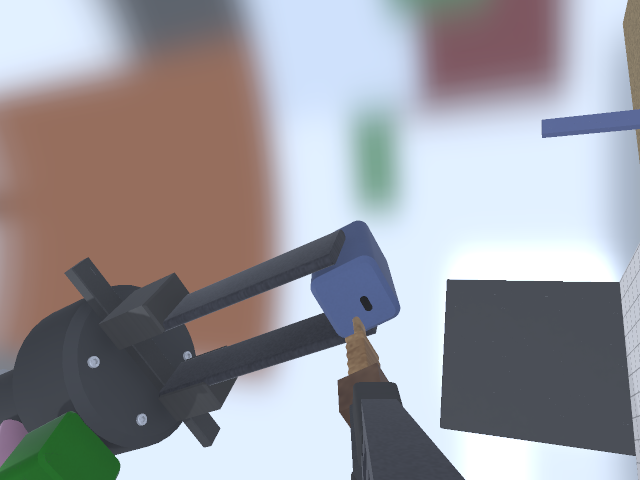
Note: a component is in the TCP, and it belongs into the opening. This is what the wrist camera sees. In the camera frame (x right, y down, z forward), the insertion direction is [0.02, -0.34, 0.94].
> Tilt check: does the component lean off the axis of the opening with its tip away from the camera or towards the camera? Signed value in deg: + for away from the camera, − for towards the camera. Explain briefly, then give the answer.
Tip at (358, 323)
20 mm back along its center line: (364, 362)
If it were straight, that would be at (362, 359)
The difference has a component of 3.1 px away from the camera
At about 3.0 px/mm, that's 3.1 / 3.0 = 1.0 mm
Its rear end leans asin(1.0 / 20) = 3° that way, so its tip points towards the camera
So: -3

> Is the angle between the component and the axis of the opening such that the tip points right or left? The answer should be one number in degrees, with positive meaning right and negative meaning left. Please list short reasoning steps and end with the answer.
Tip at (358, 323)
20 mm back along its center line: (364, 362)
If it were straight, that would be at (362, 359)
The difference has a component of 1.1 px right
At about 3.52 px/mm, that's 1.1 / 3.52 = 0.3 mm
Its rear end leans asin(0.3 / 20) = 1° that way, so its tip points left
So: -1

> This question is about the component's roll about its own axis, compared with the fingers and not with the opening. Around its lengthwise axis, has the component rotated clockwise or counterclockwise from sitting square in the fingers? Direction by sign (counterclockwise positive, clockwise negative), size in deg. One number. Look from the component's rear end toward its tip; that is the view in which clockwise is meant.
+29

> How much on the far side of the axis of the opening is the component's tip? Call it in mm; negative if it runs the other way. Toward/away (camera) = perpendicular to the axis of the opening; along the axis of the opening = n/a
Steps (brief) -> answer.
Tip at (358, 323), opening at (366, 303)
Gap along the axis ≈ 11.5 mm
Pushed straight in, it lands at (356, 306)
Its miss has a component of 1.9 px away from the camera
Scale that way ≈ 2.57 px/mm
Offset = 1.9 / 2.57 = 0.7 mm
So: +0.7

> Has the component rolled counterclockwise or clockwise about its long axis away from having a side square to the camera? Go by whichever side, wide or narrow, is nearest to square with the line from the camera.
counterclockwise

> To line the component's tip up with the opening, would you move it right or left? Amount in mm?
right, 3.3 mm

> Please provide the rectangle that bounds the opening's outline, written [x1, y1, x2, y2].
[359, 296, 372, 311]

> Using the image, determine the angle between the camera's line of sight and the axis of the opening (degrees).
28°

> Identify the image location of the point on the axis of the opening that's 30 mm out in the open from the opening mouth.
(373, 352)

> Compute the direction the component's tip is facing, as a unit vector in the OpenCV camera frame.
[0.00, -0.39, 0.92]

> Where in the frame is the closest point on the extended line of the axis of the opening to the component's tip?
(368, 320)
